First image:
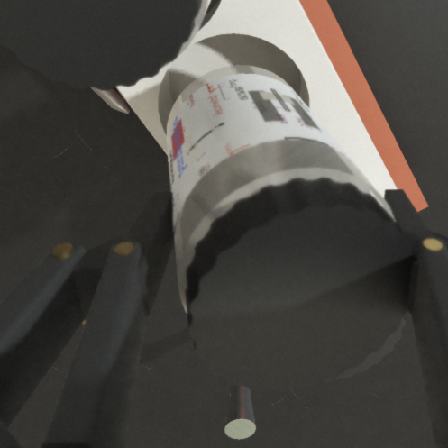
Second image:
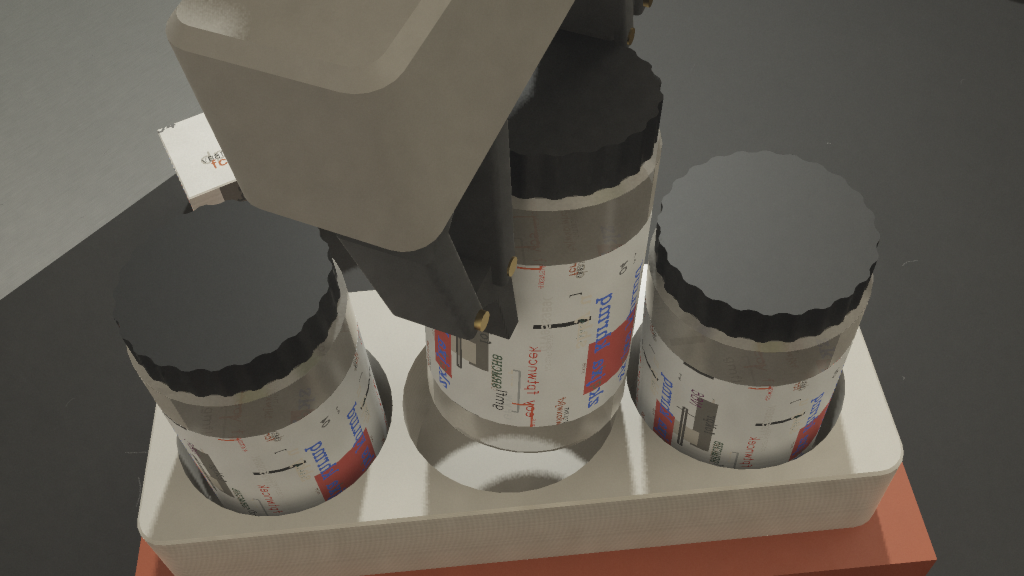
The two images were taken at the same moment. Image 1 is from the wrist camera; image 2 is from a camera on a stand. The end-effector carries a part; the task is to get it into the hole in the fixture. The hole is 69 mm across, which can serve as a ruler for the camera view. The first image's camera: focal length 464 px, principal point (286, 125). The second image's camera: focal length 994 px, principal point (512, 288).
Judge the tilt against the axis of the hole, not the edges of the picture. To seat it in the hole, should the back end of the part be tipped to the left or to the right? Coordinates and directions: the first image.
left

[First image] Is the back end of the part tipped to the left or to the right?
right

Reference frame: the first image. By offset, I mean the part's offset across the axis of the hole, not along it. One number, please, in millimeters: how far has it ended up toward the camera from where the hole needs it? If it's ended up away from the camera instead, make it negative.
-5.7 mm

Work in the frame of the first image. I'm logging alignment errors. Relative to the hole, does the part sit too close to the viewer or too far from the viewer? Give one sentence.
It sits too far from the viewer.
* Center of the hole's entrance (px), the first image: (235, 108)
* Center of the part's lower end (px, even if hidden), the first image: (237, 130)
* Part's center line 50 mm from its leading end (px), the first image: (261, 189)
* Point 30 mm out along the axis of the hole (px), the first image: (234, 136)
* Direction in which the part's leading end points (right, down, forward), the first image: [-0.26, -0.39, 0.88]
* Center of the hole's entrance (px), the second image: (509, 393)
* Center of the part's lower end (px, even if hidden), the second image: (526, 377)
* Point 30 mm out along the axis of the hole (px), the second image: (504, 340)
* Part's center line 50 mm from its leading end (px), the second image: (532, 256)
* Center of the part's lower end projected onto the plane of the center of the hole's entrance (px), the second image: (527, 397)
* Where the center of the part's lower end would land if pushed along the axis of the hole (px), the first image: (237, 120)
